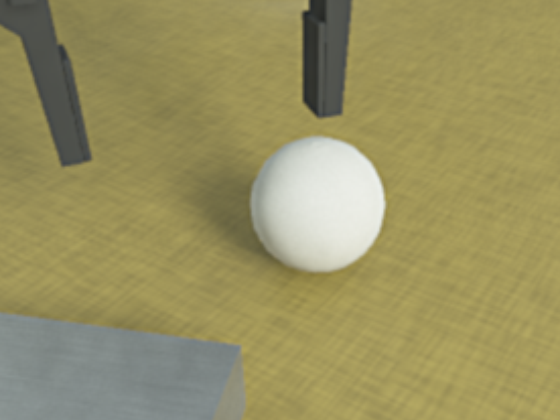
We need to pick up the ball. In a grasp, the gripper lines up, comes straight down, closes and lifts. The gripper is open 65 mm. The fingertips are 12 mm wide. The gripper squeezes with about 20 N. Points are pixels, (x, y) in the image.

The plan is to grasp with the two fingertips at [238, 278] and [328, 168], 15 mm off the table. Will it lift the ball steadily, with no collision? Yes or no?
Yes
